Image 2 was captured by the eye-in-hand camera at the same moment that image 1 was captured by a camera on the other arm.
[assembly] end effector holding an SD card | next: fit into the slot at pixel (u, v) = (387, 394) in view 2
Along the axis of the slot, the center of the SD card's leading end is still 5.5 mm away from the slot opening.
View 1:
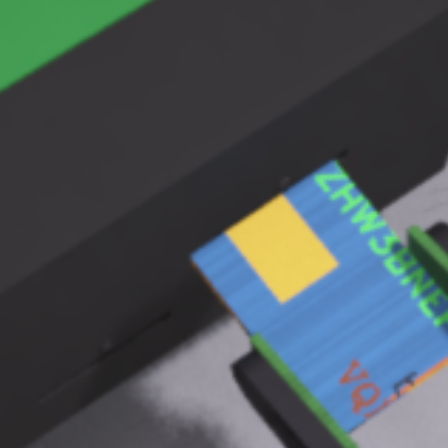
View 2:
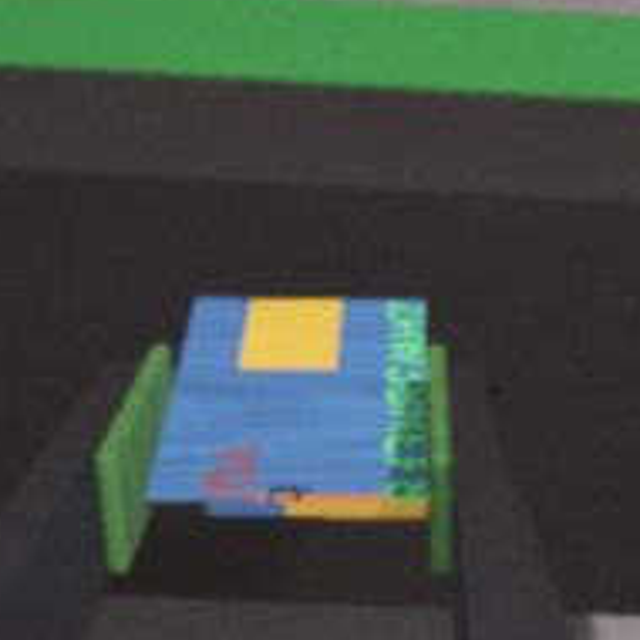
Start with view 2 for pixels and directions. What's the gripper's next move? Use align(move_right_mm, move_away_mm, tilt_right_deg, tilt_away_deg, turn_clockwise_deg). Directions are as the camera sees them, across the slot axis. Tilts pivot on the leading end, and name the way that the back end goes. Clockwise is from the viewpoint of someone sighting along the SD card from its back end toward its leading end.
align(9.1, 14.8, 0, -1, 3)
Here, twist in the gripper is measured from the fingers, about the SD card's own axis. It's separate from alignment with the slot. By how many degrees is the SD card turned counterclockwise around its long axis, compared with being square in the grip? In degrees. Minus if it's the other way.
-1
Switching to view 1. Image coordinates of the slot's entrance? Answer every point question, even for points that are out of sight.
(280, 196)
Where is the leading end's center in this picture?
(261, 210)
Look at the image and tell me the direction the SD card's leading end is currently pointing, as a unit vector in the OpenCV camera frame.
[-0.58, -0.78, 0.24]
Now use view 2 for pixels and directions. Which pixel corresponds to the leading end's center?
(310, 306)
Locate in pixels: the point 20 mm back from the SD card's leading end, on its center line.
(297, 422)
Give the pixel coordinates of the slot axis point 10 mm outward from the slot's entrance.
(387, 447)
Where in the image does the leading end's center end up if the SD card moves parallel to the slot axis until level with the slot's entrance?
(313, 280)
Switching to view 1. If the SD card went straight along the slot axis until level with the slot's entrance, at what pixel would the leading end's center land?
(237, 180)
